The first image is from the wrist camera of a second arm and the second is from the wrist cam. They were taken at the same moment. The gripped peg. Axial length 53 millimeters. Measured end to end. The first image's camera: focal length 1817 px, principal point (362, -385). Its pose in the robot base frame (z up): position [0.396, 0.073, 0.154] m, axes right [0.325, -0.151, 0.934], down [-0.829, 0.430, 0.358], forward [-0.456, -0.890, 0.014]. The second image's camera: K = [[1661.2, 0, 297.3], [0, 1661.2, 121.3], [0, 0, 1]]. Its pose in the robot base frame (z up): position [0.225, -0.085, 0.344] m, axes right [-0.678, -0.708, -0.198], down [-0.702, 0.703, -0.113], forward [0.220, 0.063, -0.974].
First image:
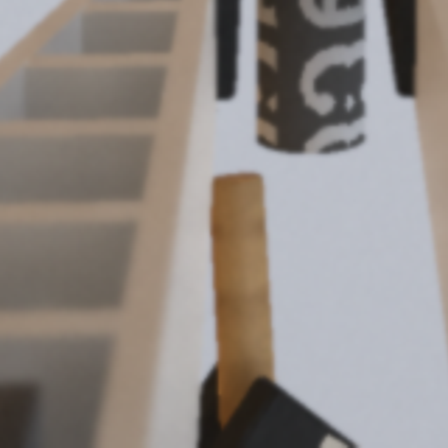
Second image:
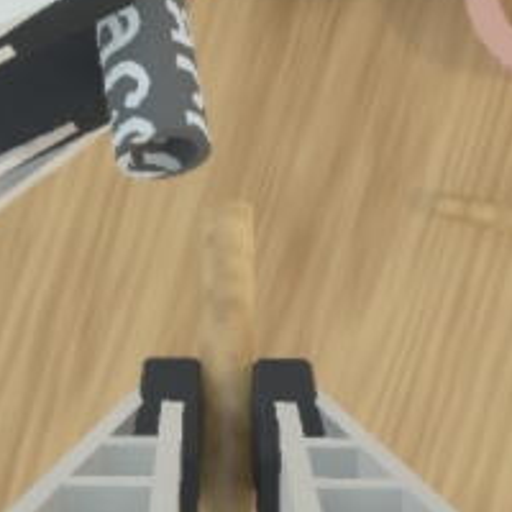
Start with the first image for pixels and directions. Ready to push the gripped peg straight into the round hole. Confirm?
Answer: No. Tilt the gripped peg's back end 3 deg left and 9 deg away from the camera, pivoting on its tip. Shift the gripped peg 7.3 mm right and 4.5 mm toward the camera. Then push it straight in.
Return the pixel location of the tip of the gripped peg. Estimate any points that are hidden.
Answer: (235, 176)
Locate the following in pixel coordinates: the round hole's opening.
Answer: (310, 138)
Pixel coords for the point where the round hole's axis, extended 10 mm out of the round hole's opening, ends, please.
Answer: (311, 242)
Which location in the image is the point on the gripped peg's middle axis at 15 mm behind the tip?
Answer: (244, 336)
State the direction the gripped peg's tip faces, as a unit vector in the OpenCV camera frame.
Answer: [-0.07, -0.98, 0.16]
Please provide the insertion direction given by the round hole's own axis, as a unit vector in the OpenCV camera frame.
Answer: [0.00, -1.00, 0.00]
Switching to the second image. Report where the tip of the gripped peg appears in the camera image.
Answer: (229, 210)
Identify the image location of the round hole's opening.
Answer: (163, 154)
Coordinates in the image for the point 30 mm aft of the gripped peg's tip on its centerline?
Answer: (226, 469)
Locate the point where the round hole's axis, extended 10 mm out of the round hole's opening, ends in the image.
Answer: (177, 235)
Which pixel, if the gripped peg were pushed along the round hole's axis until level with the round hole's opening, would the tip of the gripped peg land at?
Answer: (222, 172)
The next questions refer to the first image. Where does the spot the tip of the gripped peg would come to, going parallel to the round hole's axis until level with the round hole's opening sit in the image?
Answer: (235, 127)
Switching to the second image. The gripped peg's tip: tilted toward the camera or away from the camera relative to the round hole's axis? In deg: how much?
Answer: Away, 1 deg
